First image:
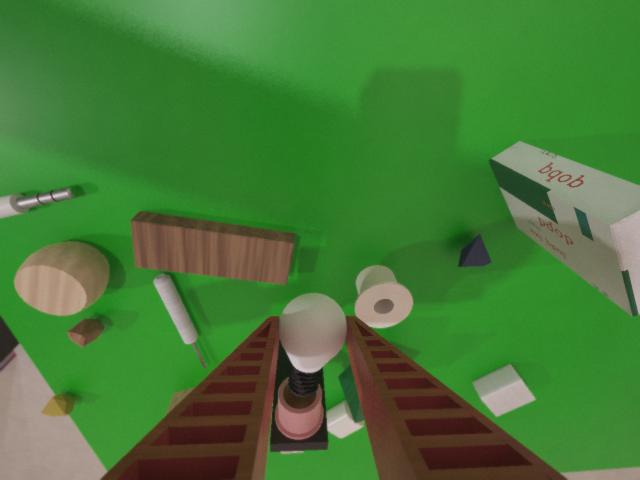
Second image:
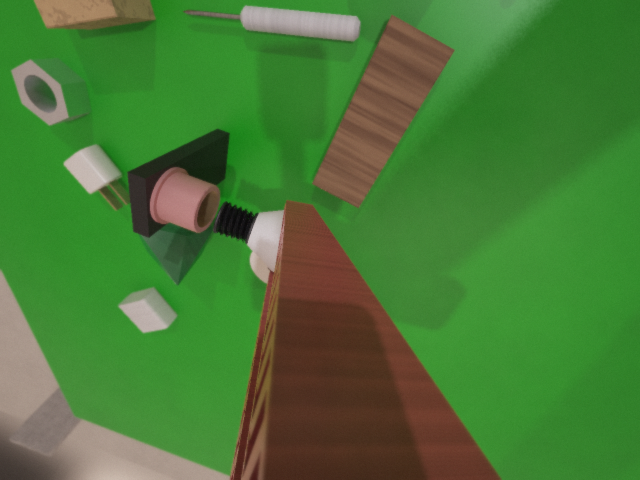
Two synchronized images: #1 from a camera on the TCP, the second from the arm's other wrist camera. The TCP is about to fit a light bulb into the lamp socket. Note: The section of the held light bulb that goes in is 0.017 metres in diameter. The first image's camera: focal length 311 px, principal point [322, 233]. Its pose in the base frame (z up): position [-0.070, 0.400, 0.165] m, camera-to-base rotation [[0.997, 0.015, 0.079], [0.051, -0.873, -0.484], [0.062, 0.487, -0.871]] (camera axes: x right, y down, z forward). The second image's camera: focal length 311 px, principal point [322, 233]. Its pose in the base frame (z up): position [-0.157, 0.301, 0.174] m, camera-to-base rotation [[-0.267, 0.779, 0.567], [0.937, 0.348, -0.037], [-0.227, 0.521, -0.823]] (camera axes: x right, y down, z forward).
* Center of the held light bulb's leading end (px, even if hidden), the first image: [303, 385]
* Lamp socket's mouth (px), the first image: [299, 392]
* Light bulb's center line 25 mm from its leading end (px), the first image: [309, 347]
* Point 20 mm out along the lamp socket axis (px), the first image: [300, 368]
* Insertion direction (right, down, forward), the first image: [-0.05, 0.87, 0.48]
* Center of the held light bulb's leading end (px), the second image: [219, 216]
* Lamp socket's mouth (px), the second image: [207, 209]
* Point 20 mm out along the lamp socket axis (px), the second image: [246, 223]
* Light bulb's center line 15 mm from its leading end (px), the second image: [249, 227]
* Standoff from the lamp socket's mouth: 6.2 mm
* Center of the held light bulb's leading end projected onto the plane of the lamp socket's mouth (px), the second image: [207, 212]
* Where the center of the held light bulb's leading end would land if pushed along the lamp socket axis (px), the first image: [302, 392]

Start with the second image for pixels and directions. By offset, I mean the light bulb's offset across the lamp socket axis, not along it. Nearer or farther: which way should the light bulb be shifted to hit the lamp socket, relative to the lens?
Nearer

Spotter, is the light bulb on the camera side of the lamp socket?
No

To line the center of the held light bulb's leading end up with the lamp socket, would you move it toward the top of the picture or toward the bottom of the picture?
Up

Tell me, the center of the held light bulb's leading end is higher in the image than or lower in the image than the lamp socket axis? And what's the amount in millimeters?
Lower, 1.3 mm

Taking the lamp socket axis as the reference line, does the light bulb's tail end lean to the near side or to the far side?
Far side

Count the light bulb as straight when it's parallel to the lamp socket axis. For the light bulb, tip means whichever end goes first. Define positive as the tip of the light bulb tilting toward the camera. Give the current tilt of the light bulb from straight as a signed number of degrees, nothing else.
11

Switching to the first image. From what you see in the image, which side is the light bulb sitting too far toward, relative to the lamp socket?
The right

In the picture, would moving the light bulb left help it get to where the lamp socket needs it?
Yes

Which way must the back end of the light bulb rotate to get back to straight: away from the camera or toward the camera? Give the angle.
Toward the camera, 10°

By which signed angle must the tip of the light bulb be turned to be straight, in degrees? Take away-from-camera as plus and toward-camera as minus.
+10°
